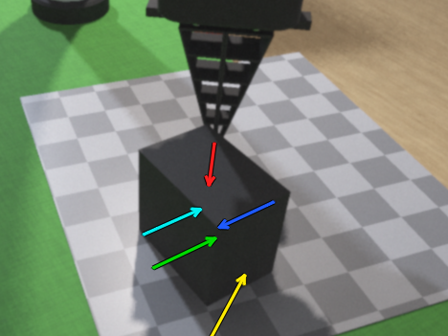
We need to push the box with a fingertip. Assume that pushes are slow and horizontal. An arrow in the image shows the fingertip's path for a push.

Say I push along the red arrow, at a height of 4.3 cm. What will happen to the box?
It slides, and turns counterclockwise by about 5° (seen from above).
